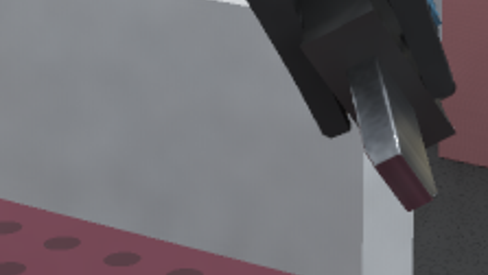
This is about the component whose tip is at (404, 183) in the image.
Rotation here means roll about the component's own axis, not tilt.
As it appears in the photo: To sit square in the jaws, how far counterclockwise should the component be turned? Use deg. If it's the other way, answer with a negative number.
-6.8
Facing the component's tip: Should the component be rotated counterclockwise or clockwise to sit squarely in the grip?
Clockwise
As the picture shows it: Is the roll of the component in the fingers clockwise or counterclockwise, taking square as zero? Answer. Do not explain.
Counterclockwise
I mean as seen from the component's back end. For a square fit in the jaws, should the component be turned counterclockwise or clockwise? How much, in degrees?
6.8° counterclockwise
